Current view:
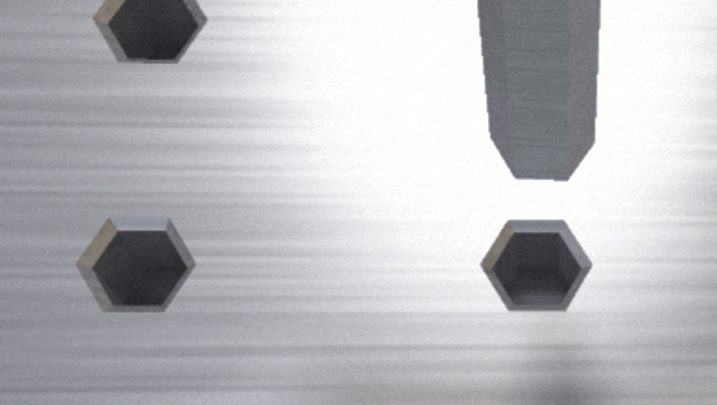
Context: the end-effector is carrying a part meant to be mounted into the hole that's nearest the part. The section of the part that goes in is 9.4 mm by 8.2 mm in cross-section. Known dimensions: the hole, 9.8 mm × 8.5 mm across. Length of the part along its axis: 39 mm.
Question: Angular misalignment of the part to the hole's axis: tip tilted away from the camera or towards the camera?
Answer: Towards
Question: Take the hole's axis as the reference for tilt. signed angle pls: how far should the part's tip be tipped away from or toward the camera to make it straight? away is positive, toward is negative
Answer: +6°
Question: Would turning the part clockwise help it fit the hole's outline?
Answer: No.
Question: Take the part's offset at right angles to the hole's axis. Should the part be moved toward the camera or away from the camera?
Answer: toward the camera
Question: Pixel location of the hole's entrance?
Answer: (536, 264)
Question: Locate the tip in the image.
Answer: (542, 144)
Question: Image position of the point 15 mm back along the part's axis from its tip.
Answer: (539, 36)
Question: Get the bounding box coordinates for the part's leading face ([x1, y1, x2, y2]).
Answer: [499, 109, 585, 179]
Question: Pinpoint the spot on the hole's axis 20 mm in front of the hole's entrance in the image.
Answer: (531, 182)
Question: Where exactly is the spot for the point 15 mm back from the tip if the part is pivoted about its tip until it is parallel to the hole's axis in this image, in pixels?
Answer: (538, 53)
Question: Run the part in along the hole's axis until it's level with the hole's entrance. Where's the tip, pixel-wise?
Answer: (547, 254)
